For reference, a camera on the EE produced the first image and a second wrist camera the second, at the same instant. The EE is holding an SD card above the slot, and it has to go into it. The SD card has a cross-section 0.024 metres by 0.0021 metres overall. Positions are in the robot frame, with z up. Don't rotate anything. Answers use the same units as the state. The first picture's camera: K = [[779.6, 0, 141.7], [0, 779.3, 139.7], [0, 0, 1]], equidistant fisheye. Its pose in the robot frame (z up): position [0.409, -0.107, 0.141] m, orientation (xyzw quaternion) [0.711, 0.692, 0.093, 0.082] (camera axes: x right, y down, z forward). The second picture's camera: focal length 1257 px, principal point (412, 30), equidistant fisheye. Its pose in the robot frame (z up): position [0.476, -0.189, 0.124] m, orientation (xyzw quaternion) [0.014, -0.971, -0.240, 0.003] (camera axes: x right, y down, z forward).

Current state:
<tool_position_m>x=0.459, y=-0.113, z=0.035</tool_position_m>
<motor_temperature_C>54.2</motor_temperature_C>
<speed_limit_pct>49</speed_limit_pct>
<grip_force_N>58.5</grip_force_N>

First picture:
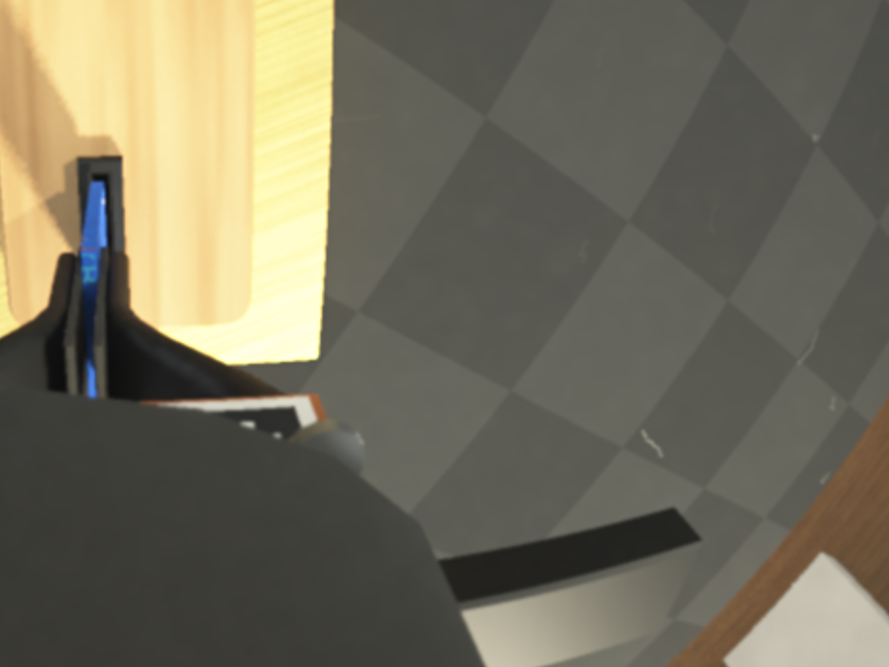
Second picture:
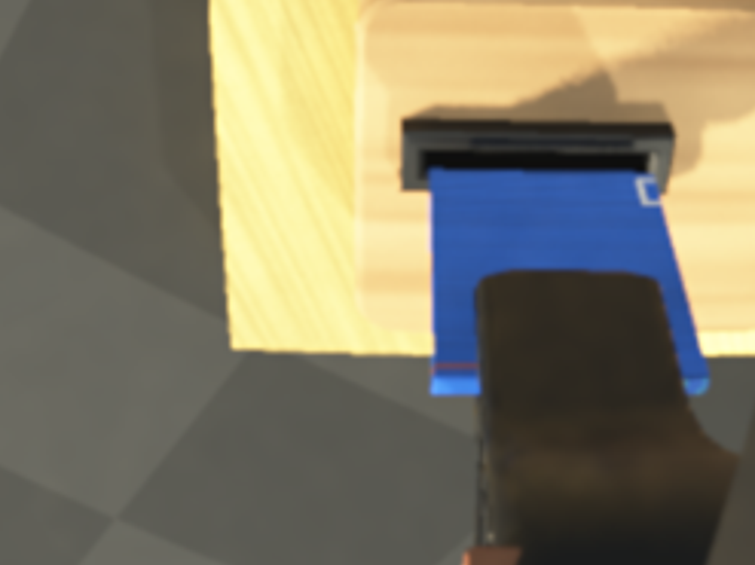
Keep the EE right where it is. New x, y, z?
x=0.459, y=-0.113, z=0.035

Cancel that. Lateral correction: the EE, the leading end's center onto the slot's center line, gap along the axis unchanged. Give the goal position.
x=0.459, y=-0.113, z=0.035
